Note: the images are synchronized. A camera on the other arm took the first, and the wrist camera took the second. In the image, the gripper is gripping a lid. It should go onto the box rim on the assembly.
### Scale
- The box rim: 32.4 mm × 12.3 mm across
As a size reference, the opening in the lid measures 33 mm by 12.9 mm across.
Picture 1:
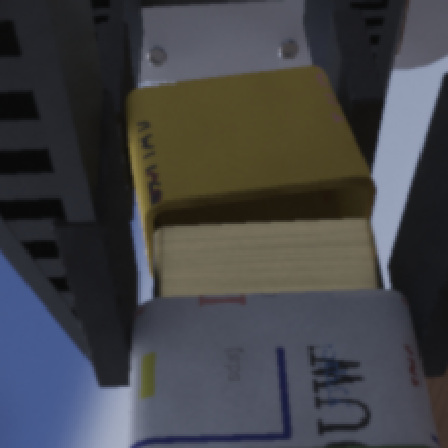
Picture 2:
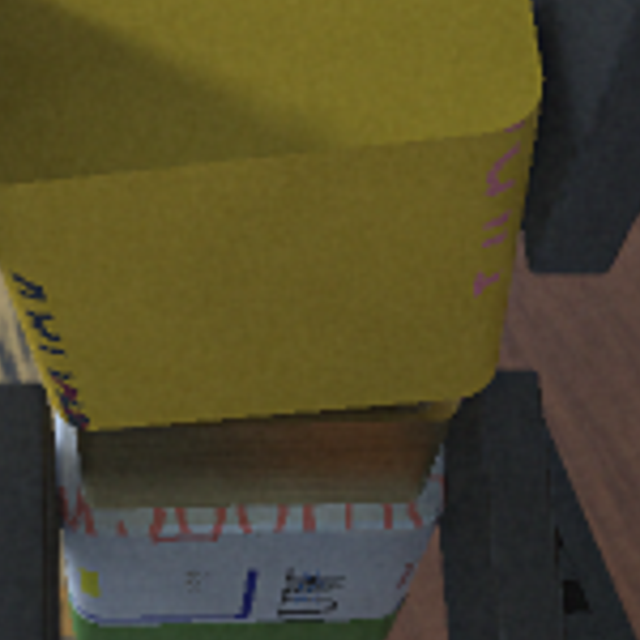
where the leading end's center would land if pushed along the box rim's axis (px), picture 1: [261, 256]
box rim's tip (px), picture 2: [262, 360]
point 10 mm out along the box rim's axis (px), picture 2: [272, 296]
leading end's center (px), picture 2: [267, 331]
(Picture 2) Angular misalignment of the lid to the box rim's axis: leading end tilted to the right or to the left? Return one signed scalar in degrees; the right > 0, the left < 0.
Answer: 8
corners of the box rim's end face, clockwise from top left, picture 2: [72, 303], [445, 293], [460, 419], [73, 429]
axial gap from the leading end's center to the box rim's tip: 4.9 mm
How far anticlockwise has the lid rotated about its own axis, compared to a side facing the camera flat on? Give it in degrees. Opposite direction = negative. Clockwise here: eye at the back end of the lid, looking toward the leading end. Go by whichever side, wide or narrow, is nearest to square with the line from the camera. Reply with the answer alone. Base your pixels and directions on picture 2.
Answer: -2
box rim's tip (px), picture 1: [261, 257]
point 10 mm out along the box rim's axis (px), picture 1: [257, 214]
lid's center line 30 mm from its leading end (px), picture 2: [239, 79]
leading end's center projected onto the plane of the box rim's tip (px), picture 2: [262, 361]
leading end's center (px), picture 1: [259, 235]
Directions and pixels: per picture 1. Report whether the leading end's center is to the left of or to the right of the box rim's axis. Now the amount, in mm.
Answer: 0.0 mm
